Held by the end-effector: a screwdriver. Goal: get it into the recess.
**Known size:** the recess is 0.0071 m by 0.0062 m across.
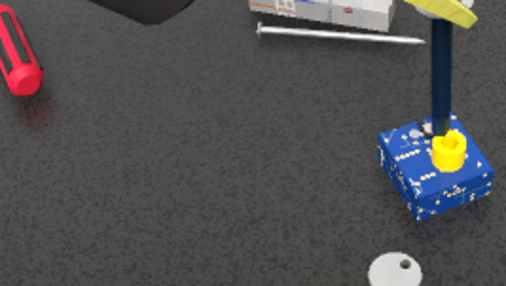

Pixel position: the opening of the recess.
[449, 142]
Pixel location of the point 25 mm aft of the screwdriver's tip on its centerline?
[441, 85]
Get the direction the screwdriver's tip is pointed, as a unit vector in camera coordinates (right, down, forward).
[0.01, 0.67, 0.74]
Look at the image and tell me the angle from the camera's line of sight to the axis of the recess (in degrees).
42
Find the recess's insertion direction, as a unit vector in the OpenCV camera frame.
[-0.05, 0.72, 0.69]
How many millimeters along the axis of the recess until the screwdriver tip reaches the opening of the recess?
2.6 mm
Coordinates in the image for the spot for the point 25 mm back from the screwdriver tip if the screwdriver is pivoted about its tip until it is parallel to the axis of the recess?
[445, 81]
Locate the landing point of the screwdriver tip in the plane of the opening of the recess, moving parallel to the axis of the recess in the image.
[440, 135]
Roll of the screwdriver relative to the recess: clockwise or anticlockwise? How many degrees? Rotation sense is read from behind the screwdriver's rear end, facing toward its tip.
Hard to tell from this view: probably between 18° clockwise and 14° anticlockwise. A closer look or another angle would help.
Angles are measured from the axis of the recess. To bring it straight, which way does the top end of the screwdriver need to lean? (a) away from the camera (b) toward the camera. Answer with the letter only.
a
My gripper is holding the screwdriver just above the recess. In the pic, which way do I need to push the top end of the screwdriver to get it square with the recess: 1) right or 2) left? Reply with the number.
1
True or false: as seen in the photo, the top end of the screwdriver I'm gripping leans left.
True
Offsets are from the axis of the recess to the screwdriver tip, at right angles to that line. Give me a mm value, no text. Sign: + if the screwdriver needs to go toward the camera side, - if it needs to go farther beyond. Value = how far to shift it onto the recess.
2.9
